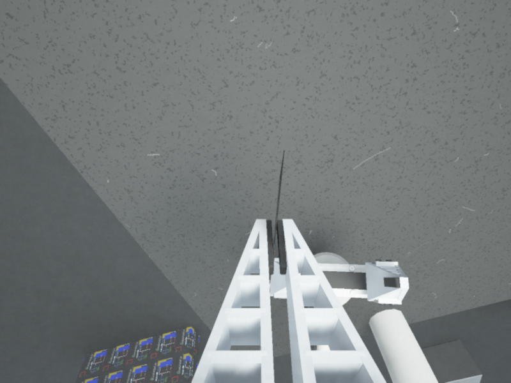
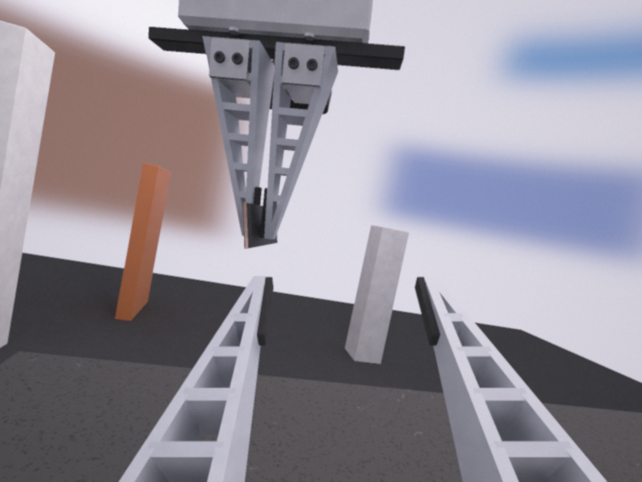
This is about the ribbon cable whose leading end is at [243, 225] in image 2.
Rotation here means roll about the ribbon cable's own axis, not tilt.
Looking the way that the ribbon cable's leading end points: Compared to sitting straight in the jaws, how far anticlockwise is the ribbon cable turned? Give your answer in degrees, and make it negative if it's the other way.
-9

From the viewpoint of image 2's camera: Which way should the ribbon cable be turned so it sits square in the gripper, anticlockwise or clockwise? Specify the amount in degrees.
clockwise, 9°

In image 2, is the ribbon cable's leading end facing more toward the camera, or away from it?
toward
